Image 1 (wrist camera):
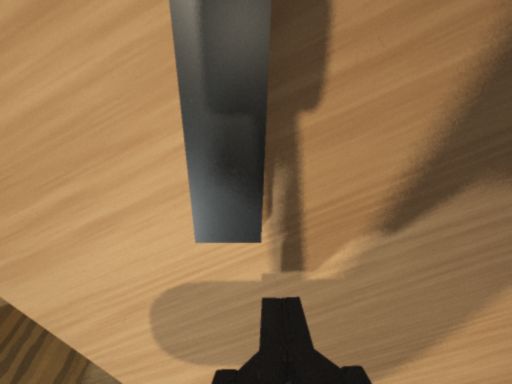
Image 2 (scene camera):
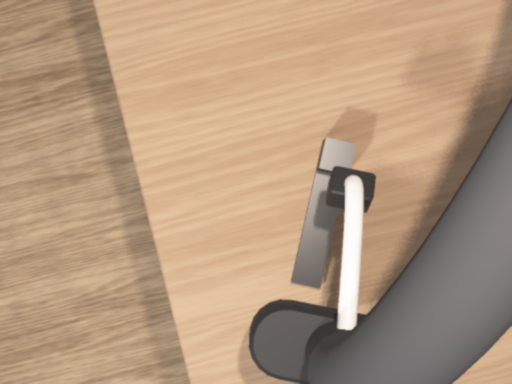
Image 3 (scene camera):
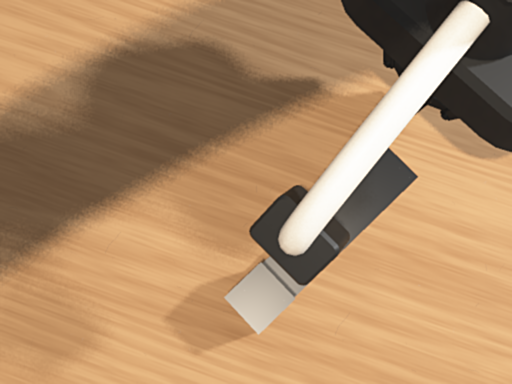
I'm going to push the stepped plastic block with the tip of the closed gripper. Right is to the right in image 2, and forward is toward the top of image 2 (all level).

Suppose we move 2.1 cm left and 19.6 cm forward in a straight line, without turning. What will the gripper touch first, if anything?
The stepped plastic block
